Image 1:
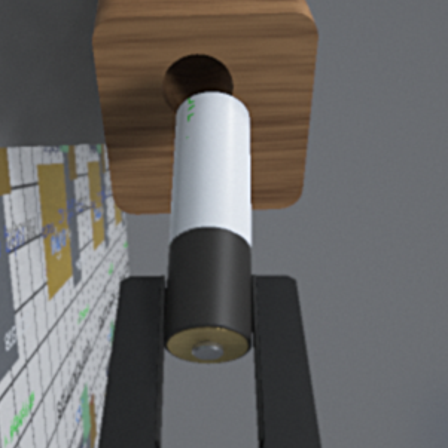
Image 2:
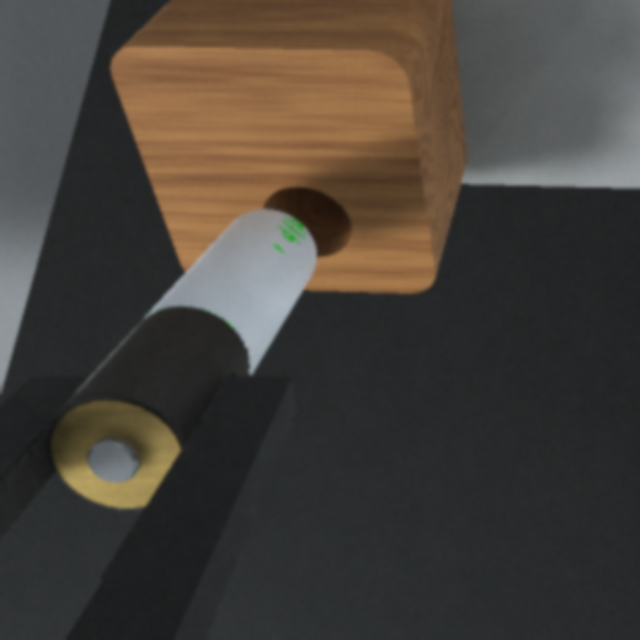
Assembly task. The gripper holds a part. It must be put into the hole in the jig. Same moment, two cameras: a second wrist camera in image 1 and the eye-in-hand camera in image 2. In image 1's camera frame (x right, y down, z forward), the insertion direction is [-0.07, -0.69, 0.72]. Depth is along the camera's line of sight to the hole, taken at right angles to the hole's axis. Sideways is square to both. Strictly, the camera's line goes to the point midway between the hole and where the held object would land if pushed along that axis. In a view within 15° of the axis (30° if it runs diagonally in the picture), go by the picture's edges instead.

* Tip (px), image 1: (212, 118)
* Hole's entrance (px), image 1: (197, 88)
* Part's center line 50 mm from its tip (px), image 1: (207, 346)
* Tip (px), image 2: (270, 251)
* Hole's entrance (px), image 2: (307, 223)
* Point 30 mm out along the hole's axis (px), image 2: (240, 359)
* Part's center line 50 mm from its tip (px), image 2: (117, 455)
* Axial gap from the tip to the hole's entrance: 9.4 mm
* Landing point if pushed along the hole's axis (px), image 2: (290, 214)
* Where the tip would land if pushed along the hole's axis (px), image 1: (210, 95)

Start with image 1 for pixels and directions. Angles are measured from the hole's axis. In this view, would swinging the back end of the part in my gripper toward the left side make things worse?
Yes

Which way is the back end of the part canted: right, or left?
It's canted left.

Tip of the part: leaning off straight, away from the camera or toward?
Toward

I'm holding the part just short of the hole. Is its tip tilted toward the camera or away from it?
Toward the camera.

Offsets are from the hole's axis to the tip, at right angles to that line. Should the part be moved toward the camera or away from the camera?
toward the camera

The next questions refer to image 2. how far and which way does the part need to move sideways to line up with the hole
3.0 mm right
